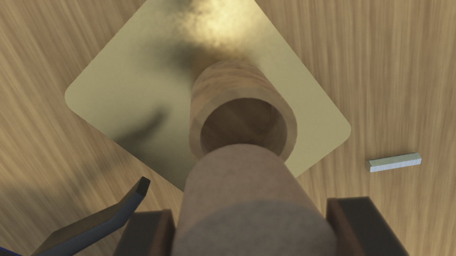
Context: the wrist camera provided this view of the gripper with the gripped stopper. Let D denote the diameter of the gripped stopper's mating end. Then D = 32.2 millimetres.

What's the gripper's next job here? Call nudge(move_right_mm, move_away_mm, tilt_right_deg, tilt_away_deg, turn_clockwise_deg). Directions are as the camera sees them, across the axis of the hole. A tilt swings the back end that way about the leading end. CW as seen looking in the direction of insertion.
nudge(6.1, -0.5, 0, 3, 0)
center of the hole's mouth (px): (244, 139)
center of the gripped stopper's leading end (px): (238, 191)
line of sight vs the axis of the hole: 30.4°
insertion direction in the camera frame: [-0.11, -0.44, 0.89]
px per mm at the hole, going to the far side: 2.3
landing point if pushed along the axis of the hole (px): (228, 144)
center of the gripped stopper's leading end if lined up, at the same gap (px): (258, 184)
